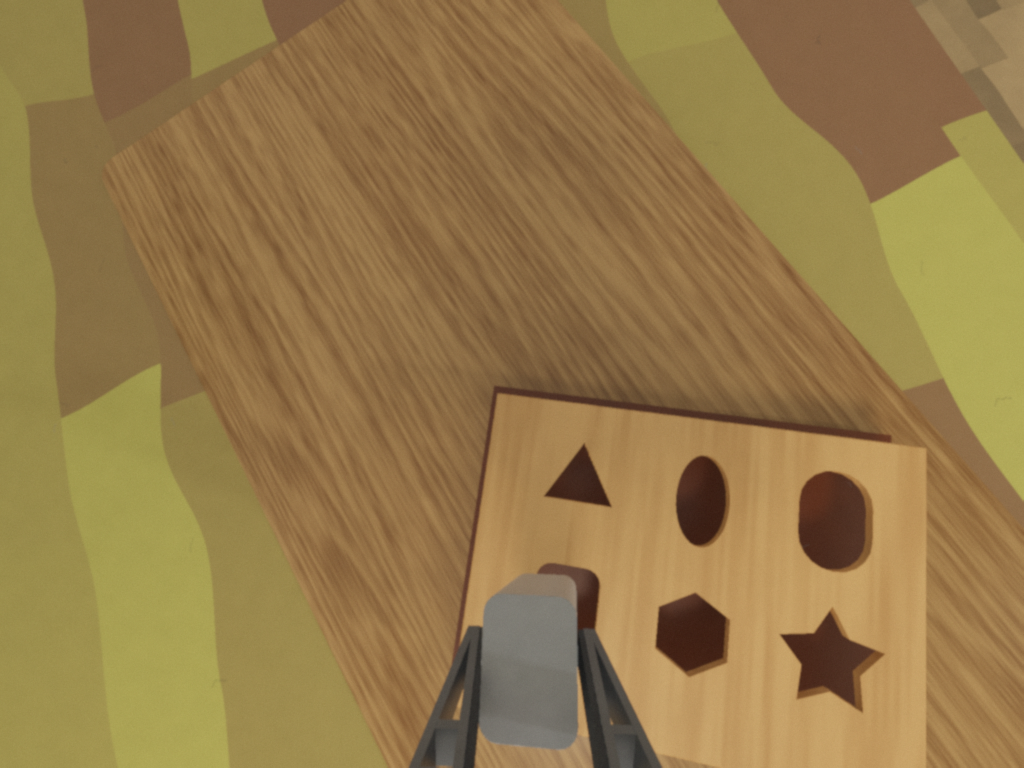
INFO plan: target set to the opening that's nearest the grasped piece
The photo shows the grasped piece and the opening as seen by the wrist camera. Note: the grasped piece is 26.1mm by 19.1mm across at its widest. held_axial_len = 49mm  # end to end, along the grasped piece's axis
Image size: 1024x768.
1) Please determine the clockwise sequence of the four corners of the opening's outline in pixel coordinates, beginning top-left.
(538, 560), (602, 571), (592, 661), (526, 648)
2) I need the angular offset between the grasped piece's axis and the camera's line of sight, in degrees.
10 degrees
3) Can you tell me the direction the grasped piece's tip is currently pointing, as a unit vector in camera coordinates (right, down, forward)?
[0.13, 0.31, 0.94]
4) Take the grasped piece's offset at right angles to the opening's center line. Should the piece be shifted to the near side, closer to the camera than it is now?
No
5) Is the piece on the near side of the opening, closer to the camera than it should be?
Yes
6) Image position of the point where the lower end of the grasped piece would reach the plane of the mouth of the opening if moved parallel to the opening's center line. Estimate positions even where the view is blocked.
(548, 595)
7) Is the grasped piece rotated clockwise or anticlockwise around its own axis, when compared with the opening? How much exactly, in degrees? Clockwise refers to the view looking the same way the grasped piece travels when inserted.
anticlockwise, 8 degrees
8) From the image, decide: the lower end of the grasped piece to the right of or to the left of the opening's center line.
left
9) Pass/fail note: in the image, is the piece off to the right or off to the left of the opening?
Off to the left
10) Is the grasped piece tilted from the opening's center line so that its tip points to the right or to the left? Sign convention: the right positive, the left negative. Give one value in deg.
2
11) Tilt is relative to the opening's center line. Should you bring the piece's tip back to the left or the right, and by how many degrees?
The left, 2°
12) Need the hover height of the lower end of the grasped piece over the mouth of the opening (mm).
26.9 mm
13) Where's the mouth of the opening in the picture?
(564, 609)
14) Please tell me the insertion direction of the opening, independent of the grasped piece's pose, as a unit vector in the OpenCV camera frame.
[0.12, 0.17, 0.98]
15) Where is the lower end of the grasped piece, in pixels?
(544, 621)
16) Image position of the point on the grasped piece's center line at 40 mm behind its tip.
(532, 655)
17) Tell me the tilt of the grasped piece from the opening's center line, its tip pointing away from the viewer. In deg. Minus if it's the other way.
8
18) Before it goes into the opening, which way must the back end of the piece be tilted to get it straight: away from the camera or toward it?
The back end must be tilted 8° away from the camera.
